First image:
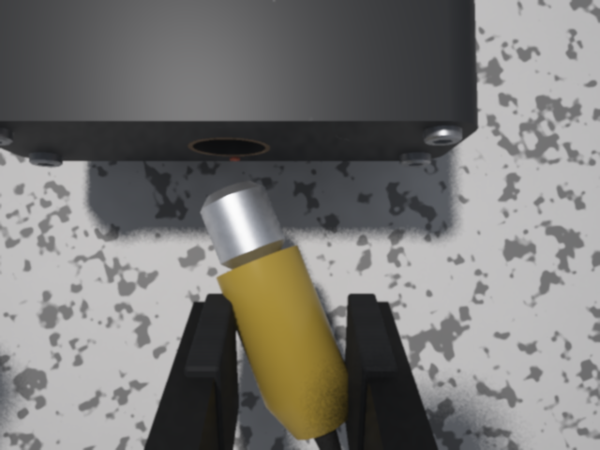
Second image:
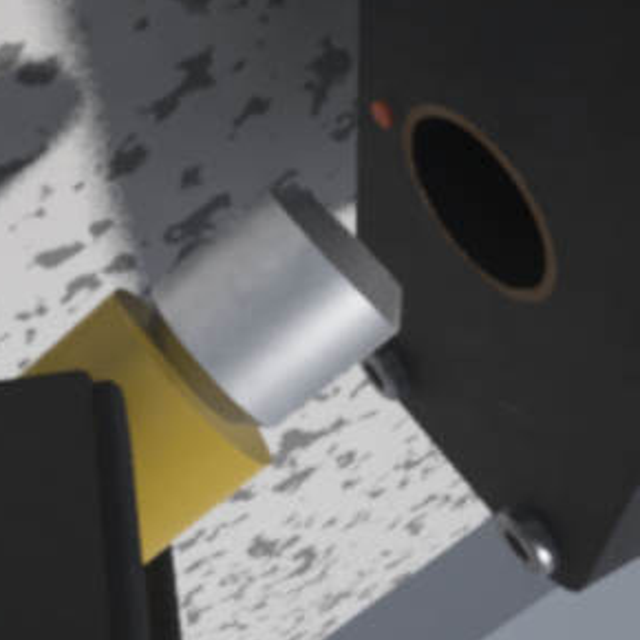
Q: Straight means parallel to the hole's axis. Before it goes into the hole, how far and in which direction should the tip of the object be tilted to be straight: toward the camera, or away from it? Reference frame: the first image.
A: 3° toward the camera

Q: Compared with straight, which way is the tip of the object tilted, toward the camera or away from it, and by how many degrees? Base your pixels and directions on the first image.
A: Away from the camera, 3°

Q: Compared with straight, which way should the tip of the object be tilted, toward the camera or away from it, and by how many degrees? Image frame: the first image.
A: Toward the camera, 3°

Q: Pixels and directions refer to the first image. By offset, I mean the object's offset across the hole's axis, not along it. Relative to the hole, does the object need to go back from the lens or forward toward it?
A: Forward toward the lens, 2.1 mm.

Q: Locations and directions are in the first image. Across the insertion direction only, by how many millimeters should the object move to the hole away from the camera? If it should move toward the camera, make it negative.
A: -2.1 mm

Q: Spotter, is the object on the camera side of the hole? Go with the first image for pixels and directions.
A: No

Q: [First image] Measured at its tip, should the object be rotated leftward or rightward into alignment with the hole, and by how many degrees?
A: Rightward, 22°
